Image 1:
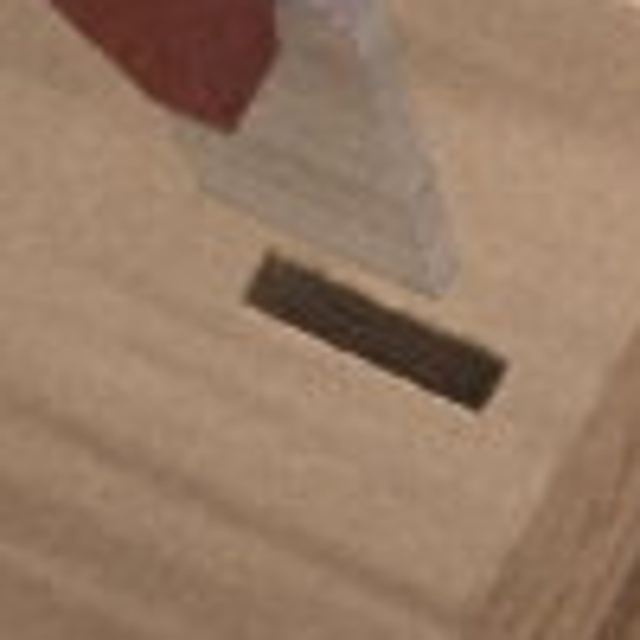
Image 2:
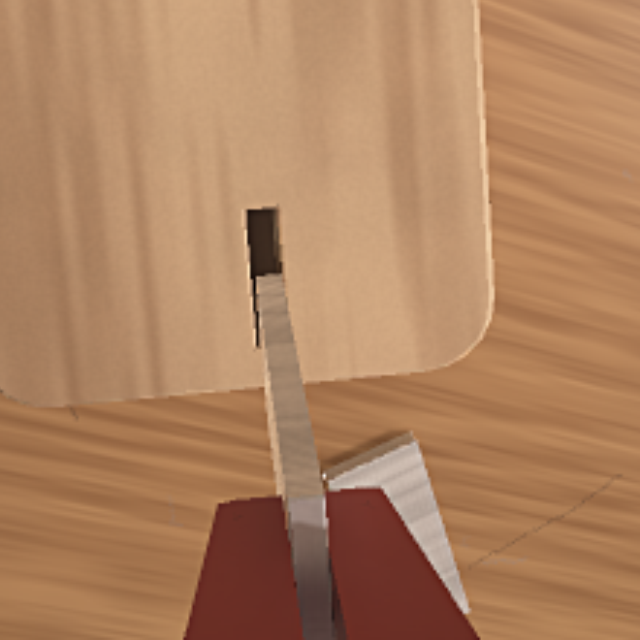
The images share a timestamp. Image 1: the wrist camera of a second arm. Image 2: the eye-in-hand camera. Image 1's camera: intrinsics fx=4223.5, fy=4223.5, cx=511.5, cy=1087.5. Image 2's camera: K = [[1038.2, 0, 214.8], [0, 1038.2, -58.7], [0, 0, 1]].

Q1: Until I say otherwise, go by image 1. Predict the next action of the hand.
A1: It's lined up and straight, so guide it straight in.
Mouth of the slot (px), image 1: (372, 330)
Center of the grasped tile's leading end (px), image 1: (330, 230)
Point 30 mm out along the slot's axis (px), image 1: (304, 139)
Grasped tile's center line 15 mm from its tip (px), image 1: (293, 127)
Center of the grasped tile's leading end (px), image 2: (274, 347)
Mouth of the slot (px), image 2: (266, 278)
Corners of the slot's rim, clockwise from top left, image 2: (245, 211), (277, 208), (288, 344), (256, 347)
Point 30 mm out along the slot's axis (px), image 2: (289, 411)
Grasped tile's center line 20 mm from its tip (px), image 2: (291, 456)
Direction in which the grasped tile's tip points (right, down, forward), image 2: [-0.03, -0.14, 0.99]
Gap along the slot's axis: 17.4 mm
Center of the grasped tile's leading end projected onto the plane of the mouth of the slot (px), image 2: (263, 278)
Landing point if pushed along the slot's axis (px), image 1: (368, 335)
